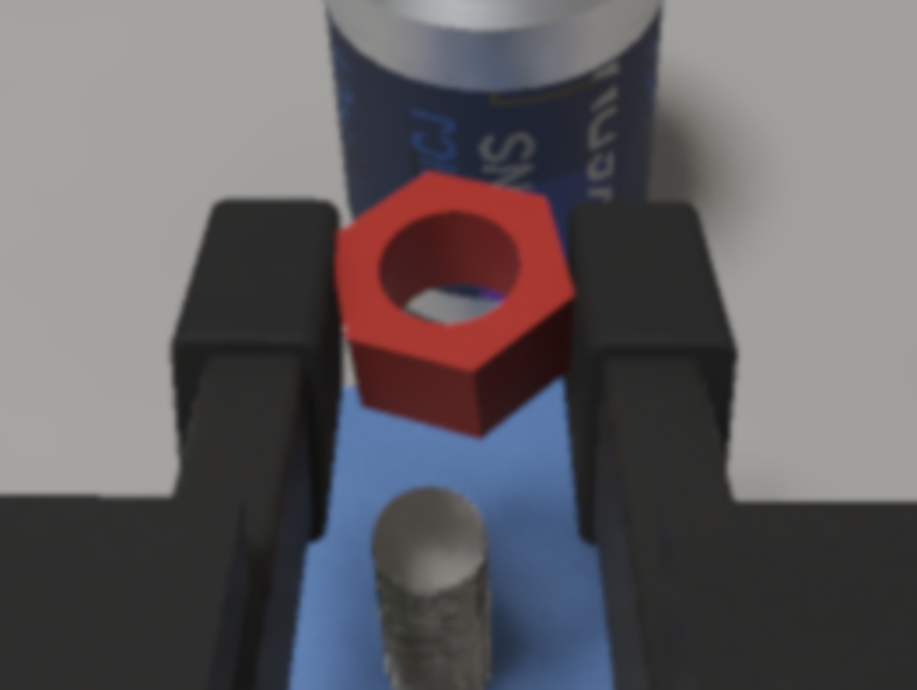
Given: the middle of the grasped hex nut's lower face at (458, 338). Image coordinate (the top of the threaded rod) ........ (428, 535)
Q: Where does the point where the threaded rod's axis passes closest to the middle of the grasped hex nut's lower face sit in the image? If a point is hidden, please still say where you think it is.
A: (415, 367)

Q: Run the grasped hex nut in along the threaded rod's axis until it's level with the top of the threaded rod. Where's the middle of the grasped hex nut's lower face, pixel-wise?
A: (466, 507)

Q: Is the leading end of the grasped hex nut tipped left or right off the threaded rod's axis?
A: right

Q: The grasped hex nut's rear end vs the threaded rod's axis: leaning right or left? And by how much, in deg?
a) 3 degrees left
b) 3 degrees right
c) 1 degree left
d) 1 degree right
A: a

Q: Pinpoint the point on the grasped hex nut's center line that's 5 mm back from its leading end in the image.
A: (453, 296)

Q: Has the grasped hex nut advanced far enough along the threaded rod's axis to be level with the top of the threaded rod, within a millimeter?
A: no

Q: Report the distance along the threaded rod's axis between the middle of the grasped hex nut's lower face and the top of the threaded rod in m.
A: 0.023 m

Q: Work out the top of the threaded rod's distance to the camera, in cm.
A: 13.7 cm

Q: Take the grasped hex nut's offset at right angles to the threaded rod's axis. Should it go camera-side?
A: Yes.

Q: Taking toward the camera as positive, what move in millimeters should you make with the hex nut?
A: 2 mm

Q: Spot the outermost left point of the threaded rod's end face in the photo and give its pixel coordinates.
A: (371, 538)

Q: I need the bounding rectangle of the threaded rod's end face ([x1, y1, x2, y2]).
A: [371, 484, 485, 588]

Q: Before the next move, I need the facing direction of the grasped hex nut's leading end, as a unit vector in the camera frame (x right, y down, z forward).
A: [0.08, 0.75, 0.66]

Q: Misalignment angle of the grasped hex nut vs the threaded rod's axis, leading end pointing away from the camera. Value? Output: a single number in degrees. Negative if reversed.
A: 0

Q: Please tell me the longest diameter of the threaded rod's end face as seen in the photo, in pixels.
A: 114 px

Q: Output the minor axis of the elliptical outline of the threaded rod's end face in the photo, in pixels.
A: 104 px

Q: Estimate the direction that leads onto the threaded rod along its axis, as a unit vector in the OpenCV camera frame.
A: [0.04, 0.75, 0.66]

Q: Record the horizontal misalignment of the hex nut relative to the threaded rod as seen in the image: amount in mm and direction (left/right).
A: 3 mm right

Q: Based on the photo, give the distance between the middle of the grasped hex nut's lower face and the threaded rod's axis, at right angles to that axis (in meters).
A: 0.004 m

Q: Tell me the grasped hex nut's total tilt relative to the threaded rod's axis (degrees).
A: 3 degrees
